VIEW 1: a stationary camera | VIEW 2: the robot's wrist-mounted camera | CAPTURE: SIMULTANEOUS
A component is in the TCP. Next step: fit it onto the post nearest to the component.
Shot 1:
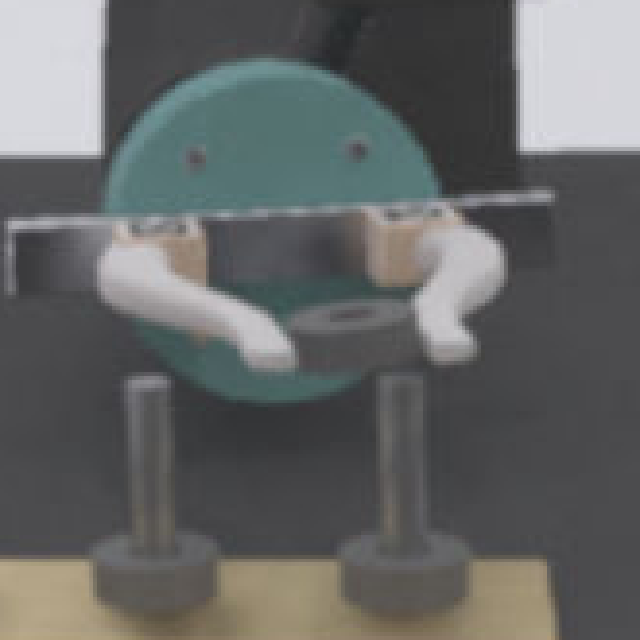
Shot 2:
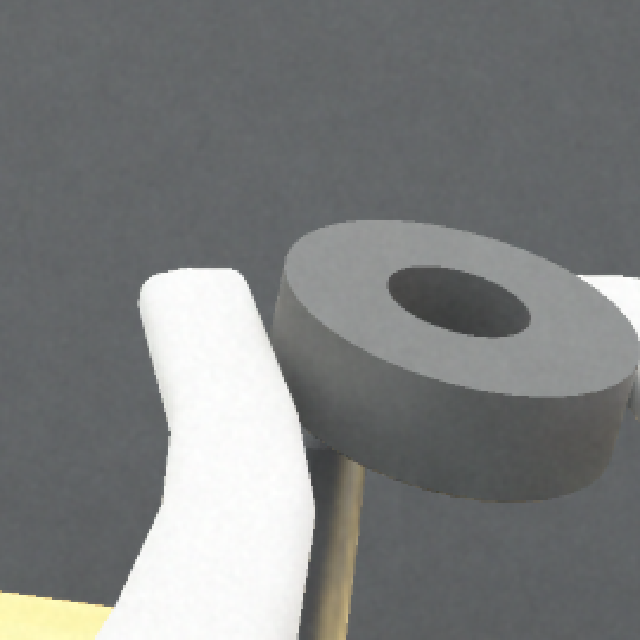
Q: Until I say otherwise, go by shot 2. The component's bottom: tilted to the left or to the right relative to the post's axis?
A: Left
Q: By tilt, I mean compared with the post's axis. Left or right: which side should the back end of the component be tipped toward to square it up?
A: Left
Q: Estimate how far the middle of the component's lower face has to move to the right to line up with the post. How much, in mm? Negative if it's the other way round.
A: -7.5
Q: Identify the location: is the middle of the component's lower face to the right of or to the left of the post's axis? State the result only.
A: Right
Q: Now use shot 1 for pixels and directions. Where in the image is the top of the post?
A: (400, 379)
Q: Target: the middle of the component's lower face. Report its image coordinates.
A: (356, 358)
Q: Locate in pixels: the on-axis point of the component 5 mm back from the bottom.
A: (353, 330)
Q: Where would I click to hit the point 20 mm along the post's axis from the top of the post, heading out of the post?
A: (397, 263)
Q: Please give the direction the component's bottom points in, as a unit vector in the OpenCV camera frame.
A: [0.15, 0.97, 0.18]
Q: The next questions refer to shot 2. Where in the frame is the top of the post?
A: (315, 419)
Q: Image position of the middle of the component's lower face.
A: (433, 401)
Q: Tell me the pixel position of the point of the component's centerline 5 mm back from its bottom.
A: (449, 336)
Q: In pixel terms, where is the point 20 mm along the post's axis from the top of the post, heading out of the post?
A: (343, 154)
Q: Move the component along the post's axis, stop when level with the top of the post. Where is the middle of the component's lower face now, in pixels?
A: (427, 443)
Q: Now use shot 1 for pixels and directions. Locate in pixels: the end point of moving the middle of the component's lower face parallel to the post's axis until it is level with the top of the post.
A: (357, 377)
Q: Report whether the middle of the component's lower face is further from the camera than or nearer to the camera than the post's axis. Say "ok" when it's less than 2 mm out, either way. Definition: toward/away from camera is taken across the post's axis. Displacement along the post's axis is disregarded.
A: ok
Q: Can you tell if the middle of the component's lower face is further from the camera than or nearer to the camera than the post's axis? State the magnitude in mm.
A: Further, 1.6 mm
